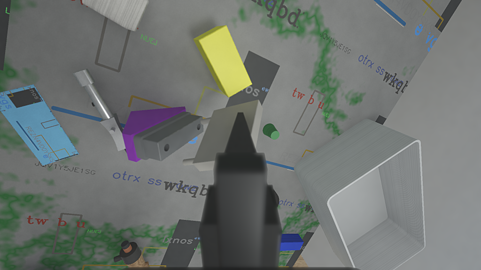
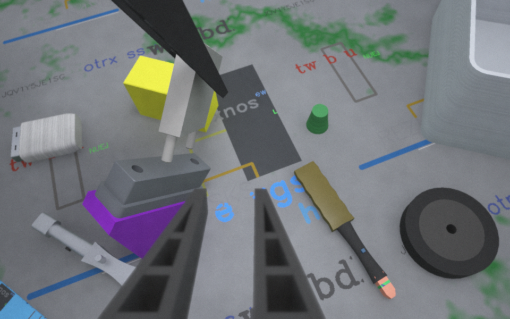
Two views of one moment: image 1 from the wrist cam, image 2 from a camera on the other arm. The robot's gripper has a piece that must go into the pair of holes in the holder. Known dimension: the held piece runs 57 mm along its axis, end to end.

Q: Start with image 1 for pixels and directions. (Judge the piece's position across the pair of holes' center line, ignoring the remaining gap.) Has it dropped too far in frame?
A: Yes
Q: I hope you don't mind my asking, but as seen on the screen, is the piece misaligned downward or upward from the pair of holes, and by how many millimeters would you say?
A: Downward, 2.2 mm
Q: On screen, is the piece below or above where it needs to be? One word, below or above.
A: below
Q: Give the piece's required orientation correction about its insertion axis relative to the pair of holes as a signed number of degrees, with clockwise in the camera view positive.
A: 25°
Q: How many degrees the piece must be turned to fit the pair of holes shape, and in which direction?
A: 25° clockwise
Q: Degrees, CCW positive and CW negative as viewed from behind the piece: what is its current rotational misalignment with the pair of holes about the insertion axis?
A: 25°
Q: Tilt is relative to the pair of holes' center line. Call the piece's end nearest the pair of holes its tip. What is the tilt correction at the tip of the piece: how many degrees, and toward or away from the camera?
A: 8° toward the camera
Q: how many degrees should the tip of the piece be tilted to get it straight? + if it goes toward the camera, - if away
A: +8°
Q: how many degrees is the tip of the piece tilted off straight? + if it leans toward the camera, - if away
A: -8°
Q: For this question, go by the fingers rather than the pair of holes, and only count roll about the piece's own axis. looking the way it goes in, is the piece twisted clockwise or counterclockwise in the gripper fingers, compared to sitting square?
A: counterclockwise
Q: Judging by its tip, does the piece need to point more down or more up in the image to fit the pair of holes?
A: up
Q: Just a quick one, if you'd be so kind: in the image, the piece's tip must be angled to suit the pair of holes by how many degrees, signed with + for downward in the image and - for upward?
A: -17°
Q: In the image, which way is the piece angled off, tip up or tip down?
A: Tip down
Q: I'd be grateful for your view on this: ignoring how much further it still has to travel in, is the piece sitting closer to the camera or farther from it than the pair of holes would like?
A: farther
